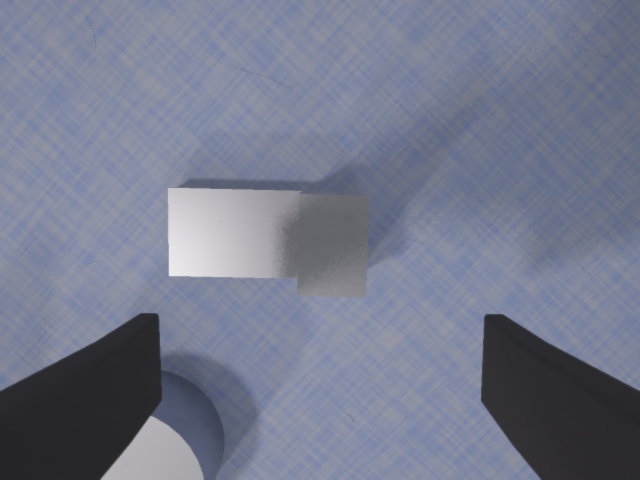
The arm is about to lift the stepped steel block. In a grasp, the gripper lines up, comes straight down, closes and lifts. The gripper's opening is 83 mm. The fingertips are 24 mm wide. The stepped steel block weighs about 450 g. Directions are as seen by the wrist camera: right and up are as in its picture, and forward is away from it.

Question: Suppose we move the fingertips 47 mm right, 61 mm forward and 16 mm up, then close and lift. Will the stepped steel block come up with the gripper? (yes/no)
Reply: no

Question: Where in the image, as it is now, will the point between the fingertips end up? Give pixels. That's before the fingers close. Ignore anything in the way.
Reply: (446, 280)
